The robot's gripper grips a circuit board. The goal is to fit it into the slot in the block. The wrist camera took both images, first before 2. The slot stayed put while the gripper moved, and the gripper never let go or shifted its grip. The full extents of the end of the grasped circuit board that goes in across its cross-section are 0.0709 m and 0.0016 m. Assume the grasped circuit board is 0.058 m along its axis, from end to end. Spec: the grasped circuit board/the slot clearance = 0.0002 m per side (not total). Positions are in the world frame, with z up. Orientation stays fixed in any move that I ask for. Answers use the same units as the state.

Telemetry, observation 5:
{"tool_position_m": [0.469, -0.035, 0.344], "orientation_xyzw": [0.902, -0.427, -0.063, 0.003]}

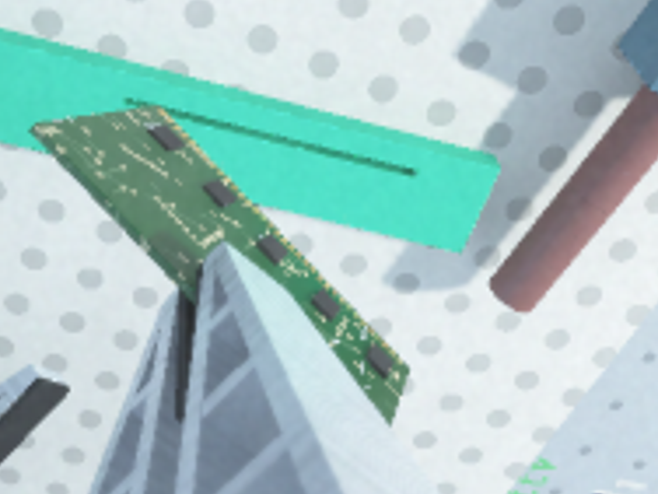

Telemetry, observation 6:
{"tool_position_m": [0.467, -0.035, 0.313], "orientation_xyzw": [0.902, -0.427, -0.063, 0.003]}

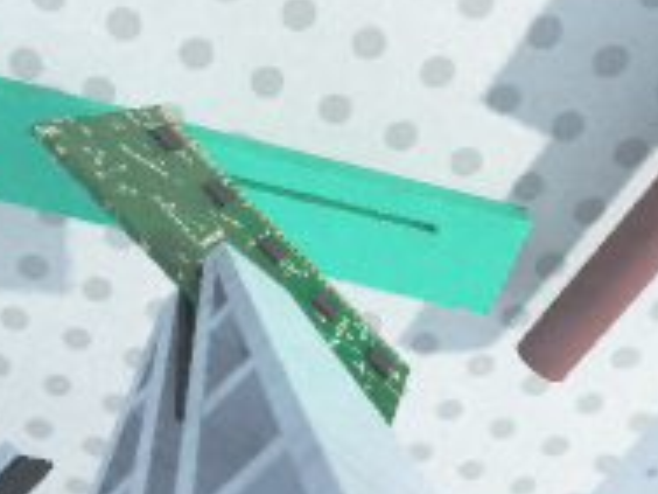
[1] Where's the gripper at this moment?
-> [0.467, -0.035, 0.313]

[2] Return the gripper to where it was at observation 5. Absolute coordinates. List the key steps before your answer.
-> Now at [0.467, -0.035, 0.313]
Move by [0.002, 0.000, 0.031]
x: 0.467 + 0.002 = 0.469
y: -0.035 + 0.000 = -0.035
z: 0.313 + 0.031 = 0.344
=> [0.469, -0.035, 0.344]

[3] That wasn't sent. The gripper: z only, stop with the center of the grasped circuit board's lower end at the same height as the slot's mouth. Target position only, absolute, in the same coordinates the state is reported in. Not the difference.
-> [0.467, -0.035, 0.294]

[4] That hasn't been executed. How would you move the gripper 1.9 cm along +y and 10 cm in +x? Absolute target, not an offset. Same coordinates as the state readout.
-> [0.567, -0.016, 0.313]
